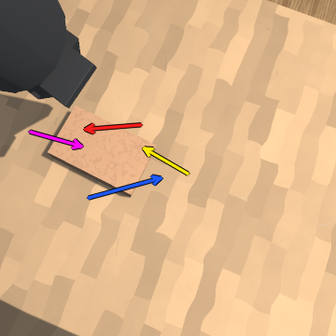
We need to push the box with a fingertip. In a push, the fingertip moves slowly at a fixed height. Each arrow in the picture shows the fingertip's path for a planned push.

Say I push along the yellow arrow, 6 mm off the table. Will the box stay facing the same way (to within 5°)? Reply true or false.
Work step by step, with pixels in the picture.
The push goes from (187, 173) to (144, 148).
In the picture, it goes mostly left.
The center of mass is at (103, 151).
The push's line passes above the center of mass.
Pushing left, above the center of mass, turns it counterclockwise.
Answer: false
